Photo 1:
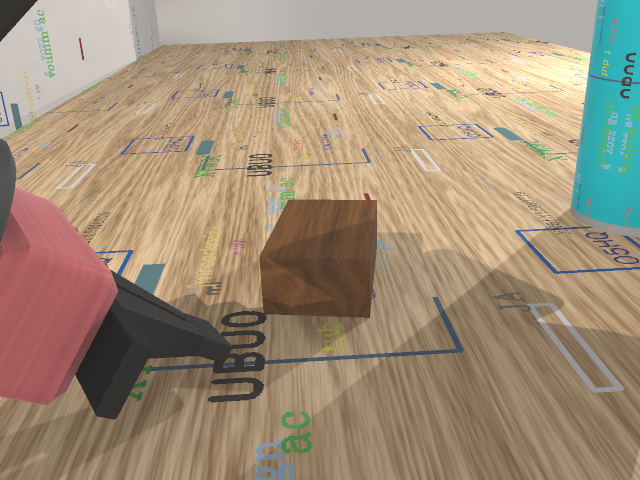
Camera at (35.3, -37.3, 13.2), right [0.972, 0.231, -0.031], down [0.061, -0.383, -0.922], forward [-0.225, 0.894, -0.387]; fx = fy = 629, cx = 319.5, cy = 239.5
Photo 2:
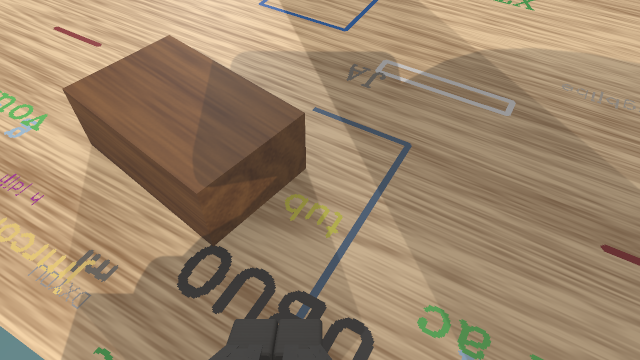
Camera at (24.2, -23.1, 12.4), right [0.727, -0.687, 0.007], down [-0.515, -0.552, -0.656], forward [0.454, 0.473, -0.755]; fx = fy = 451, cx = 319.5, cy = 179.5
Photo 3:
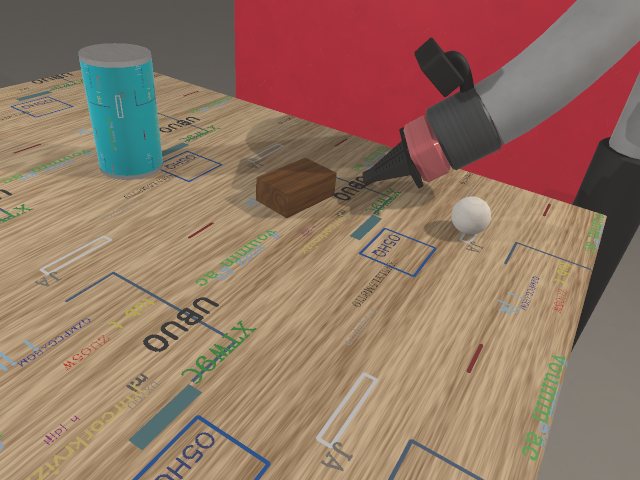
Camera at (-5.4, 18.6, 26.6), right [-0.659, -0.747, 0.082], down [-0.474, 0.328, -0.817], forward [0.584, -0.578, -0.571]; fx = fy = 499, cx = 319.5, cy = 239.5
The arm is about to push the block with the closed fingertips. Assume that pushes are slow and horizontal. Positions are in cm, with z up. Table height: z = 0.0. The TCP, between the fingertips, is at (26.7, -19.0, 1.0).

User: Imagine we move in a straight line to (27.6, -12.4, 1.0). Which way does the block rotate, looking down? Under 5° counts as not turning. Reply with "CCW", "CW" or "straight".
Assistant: CW

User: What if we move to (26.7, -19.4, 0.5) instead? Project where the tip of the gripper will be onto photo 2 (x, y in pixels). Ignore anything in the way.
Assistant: (290, 346)

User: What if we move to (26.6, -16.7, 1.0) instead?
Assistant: (224, 274)

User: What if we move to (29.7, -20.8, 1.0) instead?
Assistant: (407, 301)
